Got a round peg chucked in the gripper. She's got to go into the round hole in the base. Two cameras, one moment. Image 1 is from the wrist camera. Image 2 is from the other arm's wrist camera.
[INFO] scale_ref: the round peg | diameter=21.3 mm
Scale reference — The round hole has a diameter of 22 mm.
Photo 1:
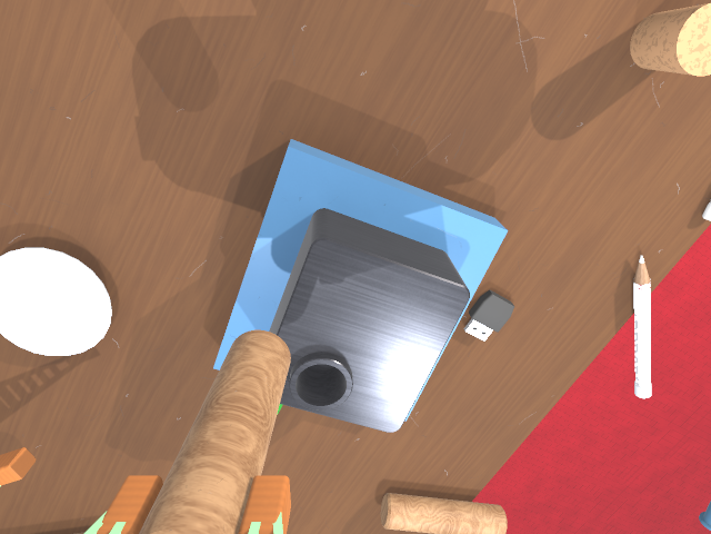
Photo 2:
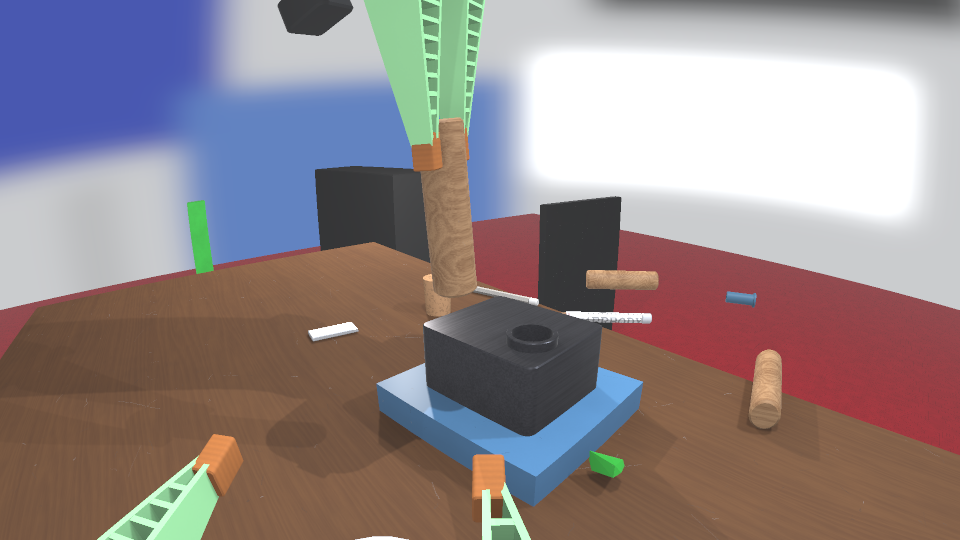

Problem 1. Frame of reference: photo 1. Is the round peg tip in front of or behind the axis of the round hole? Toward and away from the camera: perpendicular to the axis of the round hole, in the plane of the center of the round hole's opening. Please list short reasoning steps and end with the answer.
Photo 1: tip at [261, 354], round hole at [321, 385]
Photo 2: tip at [455, 290], round hole at [532, 332]
Let g be the gap along the axis, d the offset away from photo 1's camera, and s the offset to the right in photo 1
s ≈ -24.1 mm
In photo 1 it looks -10.9 mm out along the axis: 0.6 g + 0.79 d + 0.07 s = -10.9
In photo 2 it looks 19.1 mm out along the axis: 0.91 g - 0.15 d + 0.37 s = 19.1
Solving: g = 25.7 mm, d = -31.1 mm
Answer: In front
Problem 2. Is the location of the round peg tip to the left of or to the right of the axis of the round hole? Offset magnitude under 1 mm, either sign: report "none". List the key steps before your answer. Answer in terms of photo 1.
Tip at [261, 354], round hole at [321, 385]
Gap along the axis ≈ 25.6 mm
Pushed straight in, it lands at [268, 318]
Its miss has a component of 58.5 px to the left
Scale that way ≈ 2.43 px/mm
Offset = 58.5 / 2.43 = 24.1 mm
Answer: Left
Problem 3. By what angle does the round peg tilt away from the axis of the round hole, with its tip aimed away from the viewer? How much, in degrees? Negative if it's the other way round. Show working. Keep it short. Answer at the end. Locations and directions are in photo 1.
If it were straight, the round peg would be seen about 34° from end-on
It's seen about 33° from end-on
Its rear end leans 34 - 33 = 1° toward the viewer, so its tip points away from the viewer
Answer: 1
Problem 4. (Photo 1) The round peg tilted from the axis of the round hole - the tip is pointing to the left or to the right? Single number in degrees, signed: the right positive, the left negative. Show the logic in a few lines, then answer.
Tip at [261, 354]
50 mm back along its center line: [223, 457]
If it were straight, that would be at [238, 463]
The difference has a component of 16.1 px to the left
At about 3.95 px/mm, that's 16.1 / 3.95 = 4.1 mm
Its rear end leans asin(4.1 / 50) = 5° that way, so its tip points to the right
Answer: 5
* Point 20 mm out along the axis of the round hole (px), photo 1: [321, 417]
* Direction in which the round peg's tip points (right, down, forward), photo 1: [0.00, -0.36, 0.93]
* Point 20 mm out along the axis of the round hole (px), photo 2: [533, 296]
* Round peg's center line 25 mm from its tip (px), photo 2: [450, 241]
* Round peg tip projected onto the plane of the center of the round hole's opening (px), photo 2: [456, 338]
